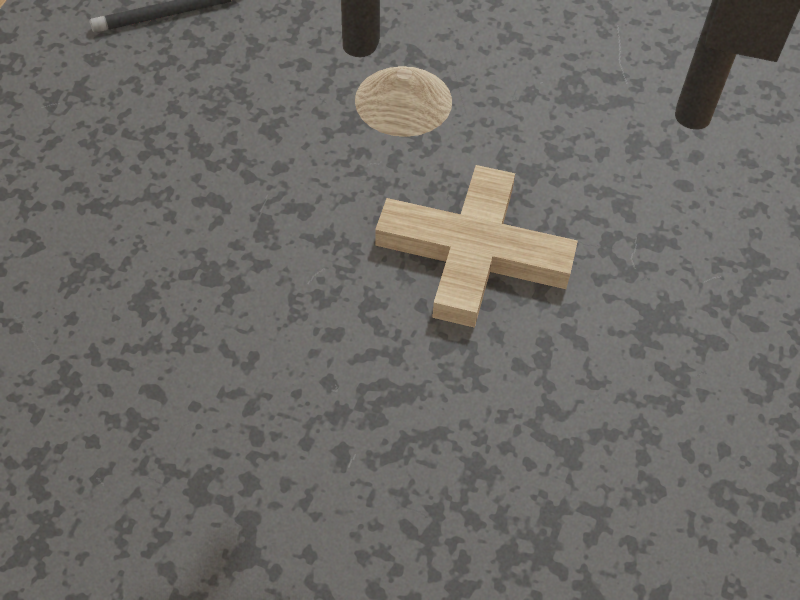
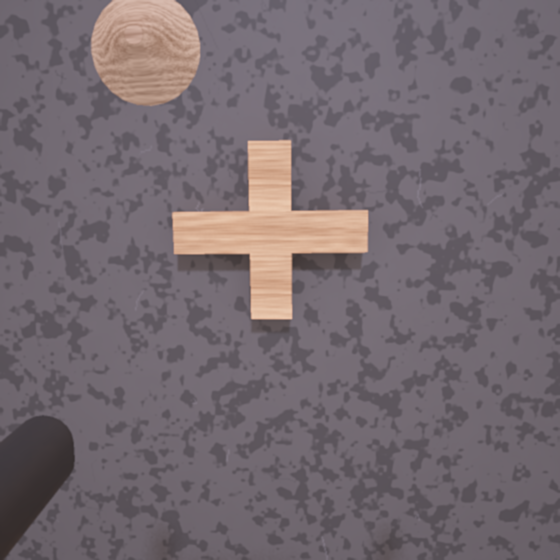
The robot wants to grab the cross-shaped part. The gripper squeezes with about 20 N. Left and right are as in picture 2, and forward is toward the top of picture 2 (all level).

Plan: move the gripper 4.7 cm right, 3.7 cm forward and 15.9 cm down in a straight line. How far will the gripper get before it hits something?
About 15.8 cm
